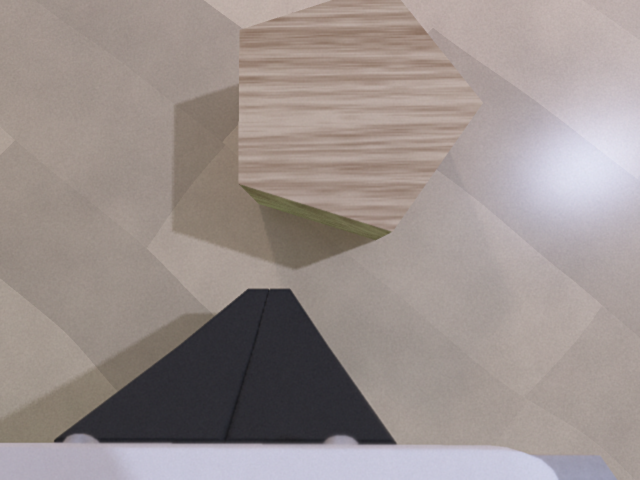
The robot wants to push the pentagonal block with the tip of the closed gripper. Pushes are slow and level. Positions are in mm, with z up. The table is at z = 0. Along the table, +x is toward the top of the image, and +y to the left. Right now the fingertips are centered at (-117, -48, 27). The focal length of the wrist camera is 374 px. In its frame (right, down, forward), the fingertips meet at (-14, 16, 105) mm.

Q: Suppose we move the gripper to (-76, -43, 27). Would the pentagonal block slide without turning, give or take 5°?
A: No.

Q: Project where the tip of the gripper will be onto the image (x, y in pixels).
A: (255, 151)

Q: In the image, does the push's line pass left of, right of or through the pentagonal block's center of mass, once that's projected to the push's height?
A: Left of it

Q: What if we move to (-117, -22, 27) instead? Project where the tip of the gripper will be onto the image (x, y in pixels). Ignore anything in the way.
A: (177, 296)

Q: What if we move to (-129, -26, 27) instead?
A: (190, 337)

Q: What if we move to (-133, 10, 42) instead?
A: (16, 367)
